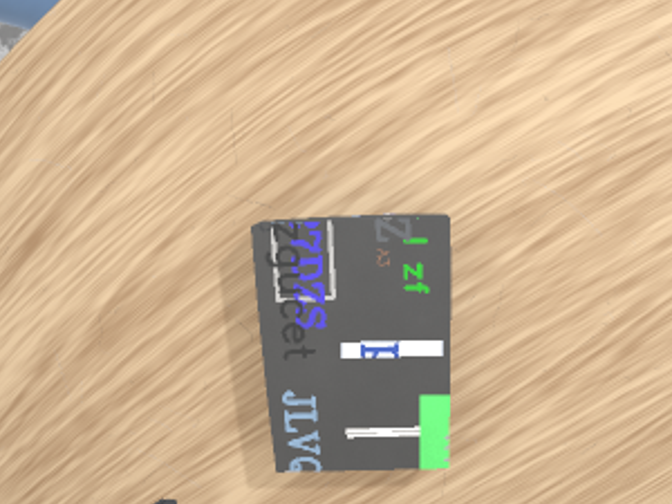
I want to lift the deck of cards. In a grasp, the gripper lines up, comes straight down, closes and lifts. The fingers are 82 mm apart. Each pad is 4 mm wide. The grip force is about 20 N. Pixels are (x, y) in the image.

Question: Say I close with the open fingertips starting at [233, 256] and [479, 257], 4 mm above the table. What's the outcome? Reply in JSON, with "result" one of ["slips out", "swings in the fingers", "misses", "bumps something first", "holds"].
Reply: {"result": "holds"}
